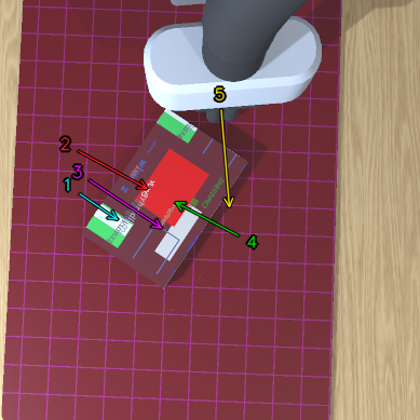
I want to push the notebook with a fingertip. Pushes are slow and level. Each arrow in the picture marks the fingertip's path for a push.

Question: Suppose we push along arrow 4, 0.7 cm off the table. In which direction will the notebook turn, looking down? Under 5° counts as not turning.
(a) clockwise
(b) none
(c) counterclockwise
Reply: b
